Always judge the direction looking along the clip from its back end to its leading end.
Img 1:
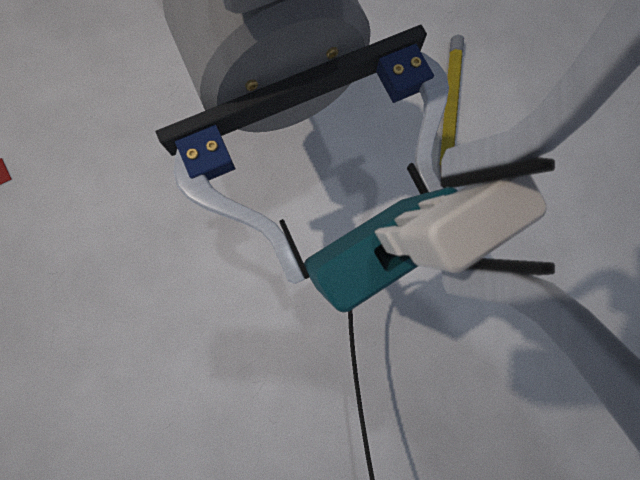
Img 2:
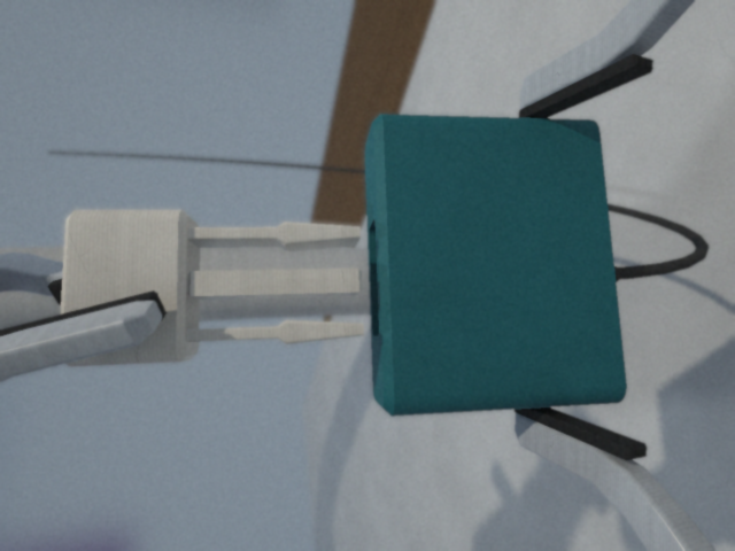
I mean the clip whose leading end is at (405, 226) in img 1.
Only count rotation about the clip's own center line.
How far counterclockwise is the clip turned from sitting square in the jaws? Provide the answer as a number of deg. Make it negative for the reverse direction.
31

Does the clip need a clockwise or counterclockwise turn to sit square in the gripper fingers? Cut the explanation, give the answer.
clockwise
